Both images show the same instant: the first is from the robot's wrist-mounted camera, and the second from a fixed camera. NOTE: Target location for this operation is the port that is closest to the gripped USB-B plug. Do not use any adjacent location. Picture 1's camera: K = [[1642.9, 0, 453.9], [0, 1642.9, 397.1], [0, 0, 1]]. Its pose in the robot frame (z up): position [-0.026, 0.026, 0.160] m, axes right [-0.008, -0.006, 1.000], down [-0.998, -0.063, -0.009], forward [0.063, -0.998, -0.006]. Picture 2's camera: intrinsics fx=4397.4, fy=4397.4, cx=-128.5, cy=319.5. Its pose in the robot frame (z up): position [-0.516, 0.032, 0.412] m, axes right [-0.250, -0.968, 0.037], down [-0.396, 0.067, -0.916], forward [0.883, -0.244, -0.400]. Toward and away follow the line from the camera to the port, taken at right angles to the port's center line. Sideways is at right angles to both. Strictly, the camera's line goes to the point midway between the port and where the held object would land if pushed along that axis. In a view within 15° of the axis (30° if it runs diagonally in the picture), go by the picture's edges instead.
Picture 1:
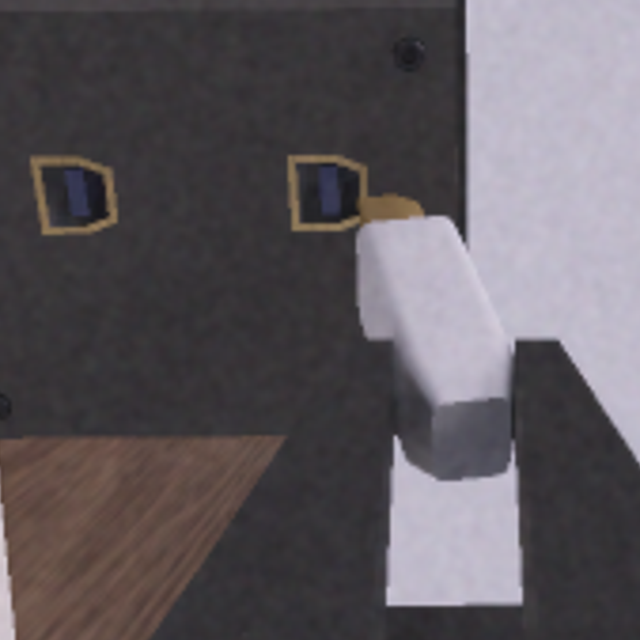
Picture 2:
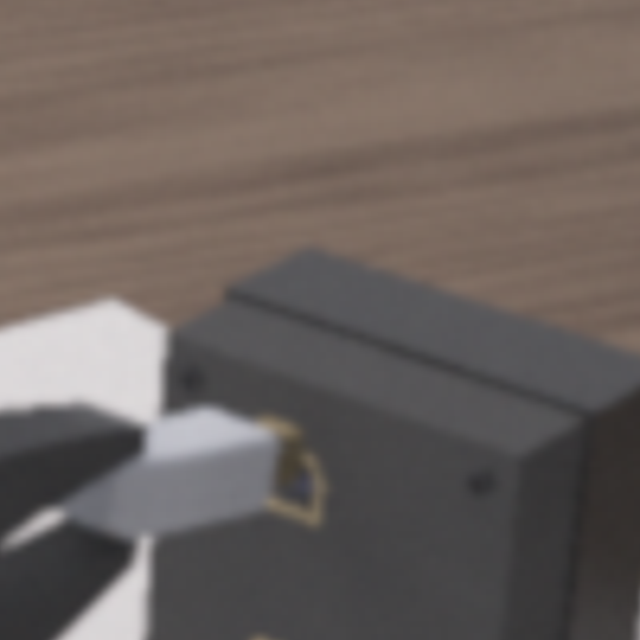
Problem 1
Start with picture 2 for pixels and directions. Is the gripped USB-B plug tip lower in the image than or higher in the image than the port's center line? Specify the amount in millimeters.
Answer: Higher, 4.7 mm
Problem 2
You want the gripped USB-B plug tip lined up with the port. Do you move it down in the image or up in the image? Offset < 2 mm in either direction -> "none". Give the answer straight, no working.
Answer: Down
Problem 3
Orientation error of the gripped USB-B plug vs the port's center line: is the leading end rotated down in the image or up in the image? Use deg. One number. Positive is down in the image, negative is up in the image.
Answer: 9
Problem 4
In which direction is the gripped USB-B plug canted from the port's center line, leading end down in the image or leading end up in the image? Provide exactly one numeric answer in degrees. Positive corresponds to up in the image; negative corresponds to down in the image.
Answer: -9
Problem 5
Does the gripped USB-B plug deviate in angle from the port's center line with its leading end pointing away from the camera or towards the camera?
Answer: Away
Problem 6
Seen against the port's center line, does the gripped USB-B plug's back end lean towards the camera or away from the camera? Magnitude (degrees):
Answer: Towards, 8 deg
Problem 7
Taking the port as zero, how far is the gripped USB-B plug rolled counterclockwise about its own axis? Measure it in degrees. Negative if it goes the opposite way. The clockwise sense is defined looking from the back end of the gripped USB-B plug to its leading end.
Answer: -1
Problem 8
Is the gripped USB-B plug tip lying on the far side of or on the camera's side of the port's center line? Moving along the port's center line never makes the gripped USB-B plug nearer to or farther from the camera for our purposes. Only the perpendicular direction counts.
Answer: Camera's side
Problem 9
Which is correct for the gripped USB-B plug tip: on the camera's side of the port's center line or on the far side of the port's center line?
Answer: Camera's side
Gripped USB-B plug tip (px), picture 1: (388, 224)
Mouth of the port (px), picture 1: (328, 193)
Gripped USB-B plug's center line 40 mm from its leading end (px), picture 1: (455, 396)
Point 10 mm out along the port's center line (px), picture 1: (323, 229)
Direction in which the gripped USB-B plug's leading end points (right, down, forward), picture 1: [-0.20, -0.52, 0.83]
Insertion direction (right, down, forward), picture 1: [0.00, -0.54, 0.84]
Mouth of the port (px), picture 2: (291, 481)
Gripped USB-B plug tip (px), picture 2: (281, 449)
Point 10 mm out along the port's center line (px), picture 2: (251, 504)
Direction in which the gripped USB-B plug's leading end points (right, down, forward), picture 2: [0.61, -0.10, 0.78]
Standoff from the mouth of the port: 5.7 mm
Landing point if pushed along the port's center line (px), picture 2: (304, 436)
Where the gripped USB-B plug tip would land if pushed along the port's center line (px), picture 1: (390, 204)
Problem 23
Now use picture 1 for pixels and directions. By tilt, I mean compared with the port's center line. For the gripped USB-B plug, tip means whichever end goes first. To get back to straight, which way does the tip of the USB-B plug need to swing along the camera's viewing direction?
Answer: Toward the camera
